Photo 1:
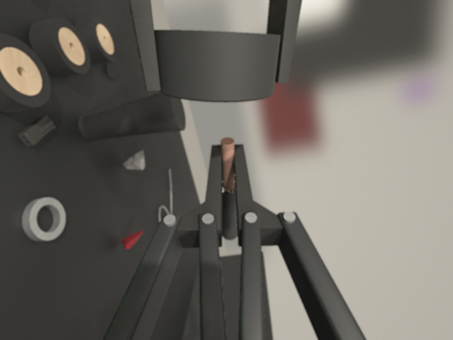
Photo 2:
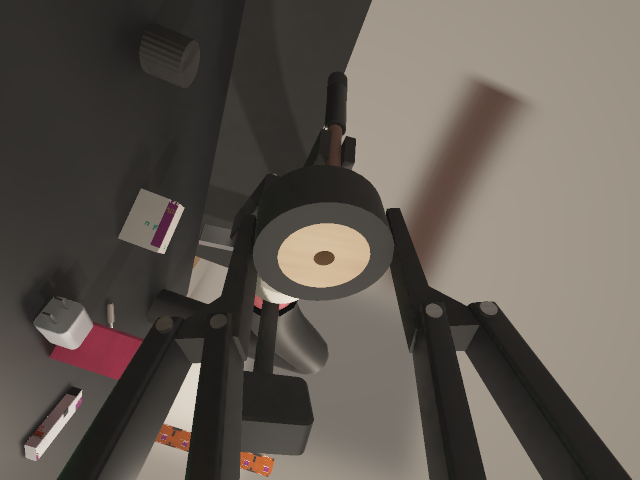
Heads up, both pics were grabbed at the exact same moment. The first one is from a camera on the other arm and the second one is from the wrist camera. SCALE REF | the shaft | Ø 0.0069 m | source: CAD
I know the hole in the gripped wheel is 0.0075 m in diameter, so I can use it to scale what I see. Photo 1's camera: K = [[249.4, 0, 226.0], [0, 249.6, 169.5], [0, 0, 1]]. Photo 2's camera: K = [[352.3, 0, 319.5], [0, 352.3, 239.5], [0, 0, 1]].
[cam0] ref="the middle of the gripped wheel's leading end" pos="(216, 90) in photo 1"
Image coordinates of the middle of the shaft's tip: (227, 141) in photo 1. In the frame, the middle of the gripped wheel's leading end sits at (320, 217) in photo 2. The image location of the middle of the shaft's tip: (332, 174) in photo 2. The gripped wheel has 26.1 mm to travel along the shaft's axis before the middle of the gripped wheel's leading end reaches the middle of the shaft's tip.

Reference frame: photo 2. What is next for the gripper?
Tilt the gripped wheel's rear end 7 deg to the left and 11 deg away from the viewer, pivoting on its leading end. Shift the gripped wheel 4.0 mm to the right and 1.4 mm away from the viewer. Then slide it straight on.
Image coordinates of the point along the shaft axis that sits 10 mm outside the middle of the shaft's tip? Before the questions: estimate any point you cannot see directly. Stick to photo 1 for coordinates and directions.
(226, 123)
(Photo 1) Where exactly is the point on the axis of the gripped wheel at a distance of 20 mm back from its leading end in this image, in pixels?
(217, 38)
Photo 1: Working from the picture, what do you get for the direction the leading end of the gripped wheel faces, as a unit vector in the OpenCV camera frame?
[-0.04, 0.89, 0.46]
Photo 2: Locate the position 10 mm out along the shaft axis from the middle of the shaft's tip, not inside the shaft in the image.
(331, 191)
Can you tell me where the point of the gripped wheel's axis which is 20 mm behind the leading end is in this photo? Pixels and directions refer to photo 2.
(323, 254)
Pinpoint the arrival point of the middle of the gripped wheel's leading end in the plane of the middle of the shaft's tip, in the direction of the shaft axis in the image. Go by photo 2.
(323, 172)
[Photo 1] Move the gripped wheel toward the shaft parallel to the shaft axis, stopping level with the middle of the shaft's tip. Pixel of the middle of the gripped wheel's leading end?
(218, 140)
